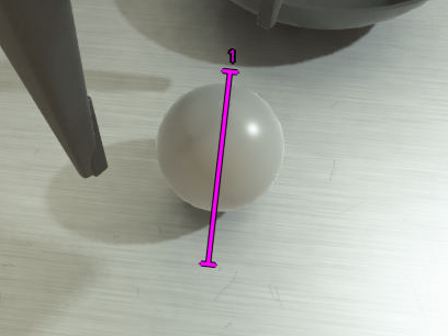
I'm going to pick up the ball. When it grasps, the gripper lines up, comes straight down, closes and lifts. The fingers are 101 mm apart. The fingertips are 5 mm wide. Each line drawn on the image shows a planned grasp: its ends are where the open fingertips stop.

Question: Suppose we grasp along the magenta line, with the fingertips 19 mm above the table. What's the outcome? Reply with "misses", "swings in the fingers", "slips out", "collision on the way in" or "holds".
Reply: holds
